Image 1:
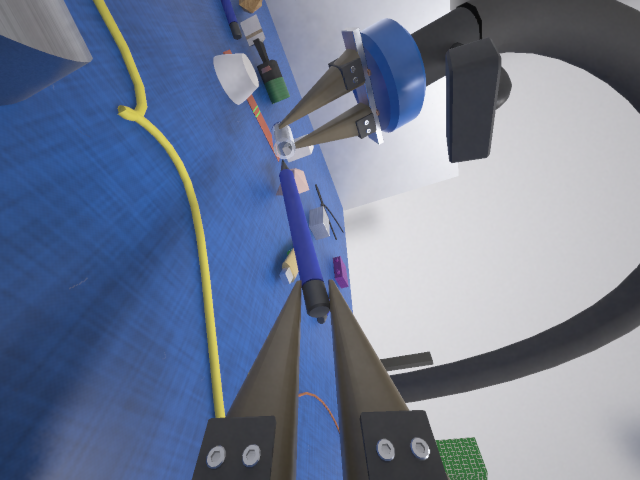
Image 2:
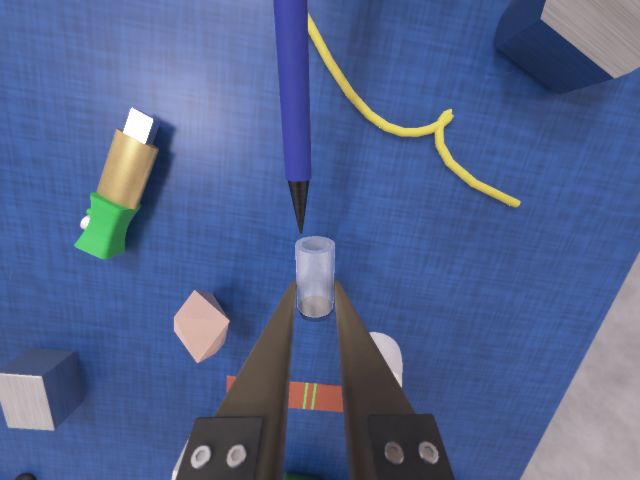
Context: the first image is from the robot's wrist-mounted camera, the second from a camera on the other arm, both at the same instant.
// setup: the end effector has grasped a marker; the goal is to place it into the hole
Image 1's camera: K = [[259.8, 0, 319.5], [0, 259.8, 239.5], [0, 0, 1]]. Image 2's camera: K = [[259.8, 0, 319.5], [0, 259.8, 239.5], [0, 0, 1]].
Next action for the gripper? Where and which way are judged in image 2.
Shift the marker 6.5 mm right and 5.9 mm to the near side. Then guide it straight in.
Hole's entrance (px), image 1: (284, 148)
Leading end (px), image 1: (282, 160)
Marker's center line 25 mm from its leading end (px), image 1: (286, 174)
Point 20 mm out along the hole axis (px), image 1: (286, 159)
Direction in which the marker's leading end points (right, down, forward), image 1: [-0.21, -0.68, 0.70]
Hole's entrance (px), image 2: (315, 244)
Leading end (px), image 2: (301, 233)
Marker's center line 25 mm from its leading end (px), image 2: (298, 181)
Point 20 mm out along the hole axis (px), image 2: (315, 202)
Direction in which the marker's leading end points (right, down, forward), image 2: [0.01, 0.89, 0.45]
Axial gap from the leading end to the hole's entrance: 2.8 mm
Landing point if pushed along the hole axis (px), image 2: (301, 239)
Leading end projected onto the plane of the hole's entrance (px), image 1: (282, 158)
